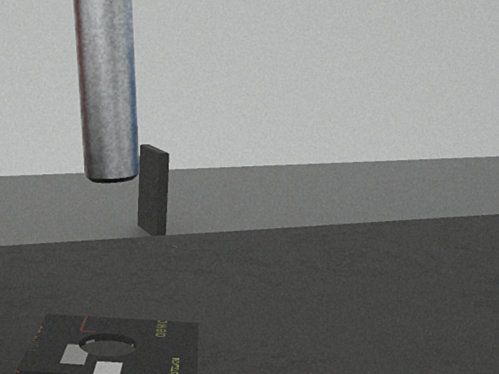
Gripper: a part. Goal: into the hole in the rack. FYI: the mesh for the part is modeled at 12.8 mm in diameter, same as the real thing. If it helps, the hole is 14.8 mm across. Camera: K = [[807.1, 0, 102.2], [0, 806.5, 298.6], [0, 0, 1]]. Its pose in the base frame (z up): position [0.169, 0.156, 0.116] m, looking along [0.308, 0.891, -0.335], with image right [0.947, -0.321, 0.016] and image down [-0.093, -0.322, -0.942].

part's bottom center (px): (112, 179)
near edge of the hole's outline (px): (107, 356)
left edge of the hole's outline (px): (78, 343)
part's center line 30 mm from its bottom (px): (104, 43)
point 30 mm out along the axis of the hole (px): (110, 228)
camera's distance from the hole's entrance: 20.2 cm
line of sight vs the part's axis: 80°
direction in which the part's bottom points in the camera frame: [0.06, 0.95, 0.32]
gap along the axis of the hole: 42.0 mm
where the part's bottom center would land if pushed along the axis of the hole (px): (109, 346)

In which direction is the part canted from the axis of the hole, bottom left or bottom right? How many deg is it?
right, 4°

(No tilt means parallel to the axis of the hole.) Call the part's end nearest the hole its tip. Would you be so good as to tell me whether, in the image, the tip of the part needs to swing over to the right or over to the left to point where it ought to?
It needs to swing 4° over to the left.

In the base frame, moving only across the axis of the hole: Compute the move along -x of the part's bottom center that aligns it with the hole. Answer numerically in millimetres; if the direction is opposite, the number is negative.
-0.2

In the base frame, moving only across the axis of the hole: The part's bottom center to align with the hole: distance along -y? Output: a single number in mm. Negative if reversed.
-1.4

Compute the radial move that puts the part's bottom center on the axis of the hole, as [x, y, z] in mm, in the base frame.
[0.2, 1.4, 0.0]

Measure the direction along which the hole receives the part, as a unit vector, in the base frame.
[0.00, 0.00, -1.00]

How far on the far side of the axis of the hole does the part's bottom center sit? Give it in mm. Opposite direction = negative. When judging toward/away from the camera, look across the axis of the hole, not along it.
-1.4

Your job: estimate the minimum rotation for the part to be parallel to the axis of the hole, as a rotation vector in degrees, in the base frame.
[2, 4, 0]
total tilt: 4°
